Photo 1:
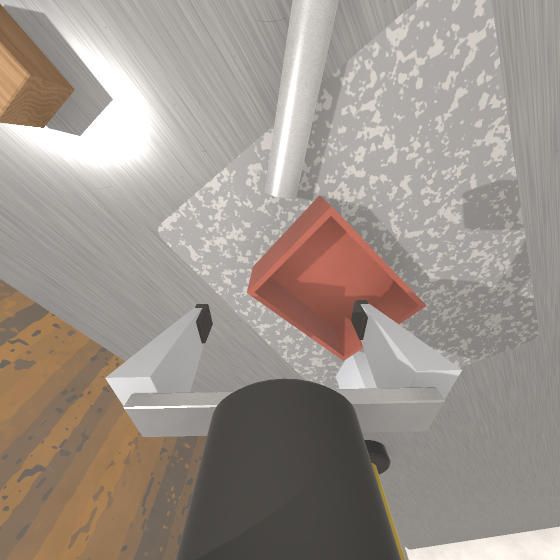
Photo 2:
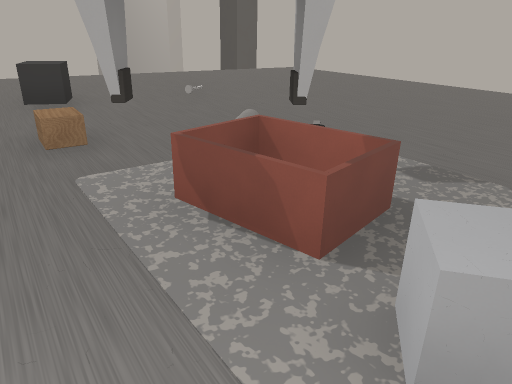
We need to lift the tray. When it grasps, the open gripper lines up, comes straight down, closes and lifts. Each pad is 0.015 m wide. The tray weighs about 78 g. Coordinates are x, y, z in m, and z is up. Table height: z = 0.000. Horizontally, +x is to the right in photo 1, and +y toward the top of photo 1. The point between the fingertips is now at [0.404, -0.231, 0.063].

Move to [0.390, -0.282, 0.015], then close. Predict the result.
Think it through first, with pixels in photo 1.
Open fingertips: [218, 324] and [314, 322]
Their height above the table: 0.015 m
Way in: a finger hits the tray at [328, 345].
Answer: A finger hits the tray on the way in.
